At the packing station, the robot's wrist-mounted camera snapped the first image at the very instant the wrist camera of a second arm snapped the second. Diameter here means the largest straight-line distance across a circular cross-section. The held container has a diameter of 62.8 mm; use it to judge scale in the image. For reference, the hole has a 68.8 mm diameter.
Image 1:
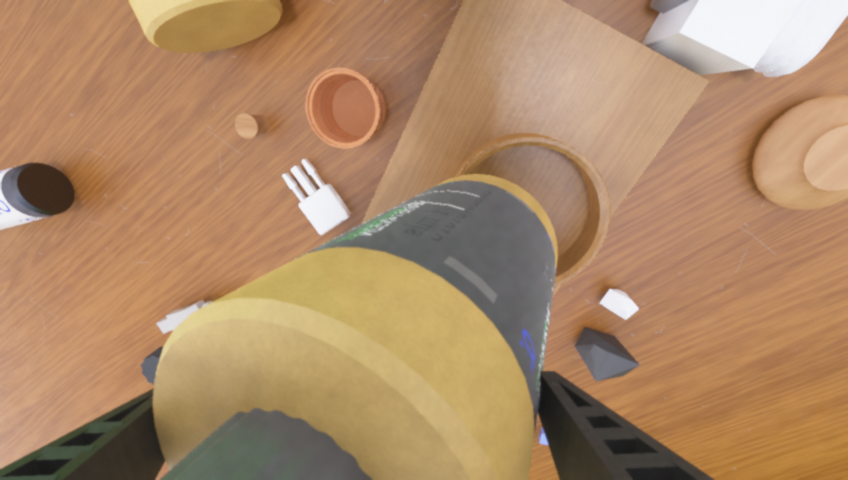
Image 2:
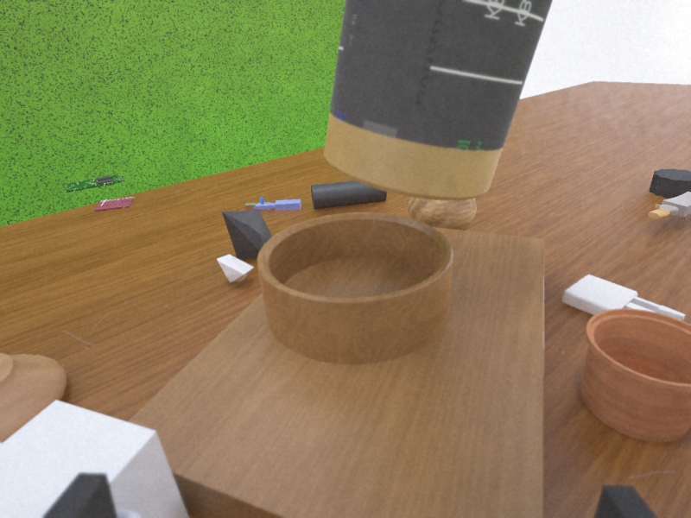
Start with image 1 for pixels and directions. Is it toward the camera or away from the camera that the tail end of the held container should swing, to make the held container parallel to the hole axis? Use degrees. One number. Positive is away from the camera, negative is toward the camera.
3.5

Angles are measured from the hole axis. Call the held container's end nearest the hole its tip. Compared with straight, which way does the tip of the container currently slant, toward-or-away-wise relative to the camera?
Away from the camera

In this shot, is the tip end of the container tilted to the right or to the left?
It's tilted to the right.

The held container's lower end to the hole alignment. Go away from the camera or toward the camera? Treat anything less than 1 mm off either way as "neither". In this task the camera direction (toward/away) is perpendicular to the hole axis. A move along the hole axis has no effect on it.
neither
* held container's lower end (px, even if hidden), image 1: (478, 249)
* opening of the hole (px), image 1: (524, 220)
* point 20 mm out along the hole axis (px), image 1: (529, 233)
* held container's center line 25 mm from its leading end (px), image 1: (462, 271)
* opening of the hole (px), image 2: (353, 248)
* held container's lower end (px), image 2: (404, 171)
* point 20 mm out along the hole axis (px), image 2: (351, 200)
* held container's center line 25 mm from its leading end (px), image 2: (420, 103)
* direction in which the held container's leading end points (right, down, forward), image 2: [-0.16, 0.87, 0.46]
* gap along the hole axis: 28.2 mm
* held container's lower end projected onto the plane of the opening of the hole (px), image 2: (404, 238)
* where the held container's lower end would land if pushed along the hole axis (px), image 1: (478, 228)
